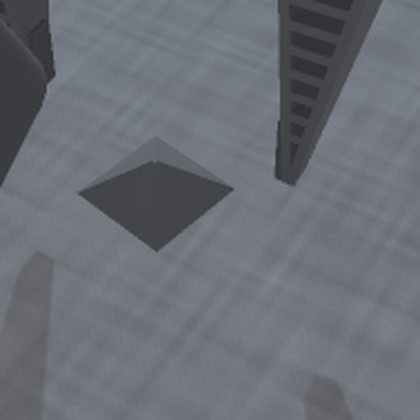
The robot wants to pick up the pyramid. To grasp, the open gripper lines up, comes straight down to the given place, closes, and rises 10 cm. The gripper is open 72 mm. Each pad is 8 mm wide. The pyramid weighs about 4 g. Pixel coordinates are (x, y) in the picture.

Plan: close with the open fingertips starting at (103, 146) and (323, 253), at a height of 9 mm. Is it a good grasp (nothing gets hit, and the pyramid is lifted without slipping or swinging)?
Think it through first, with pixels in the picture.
Way in: clear.
The fingers overlap it by 4 mm from their tips.
They meet a corner or a slope.
That's too steep for friction to hold.
Answer: No
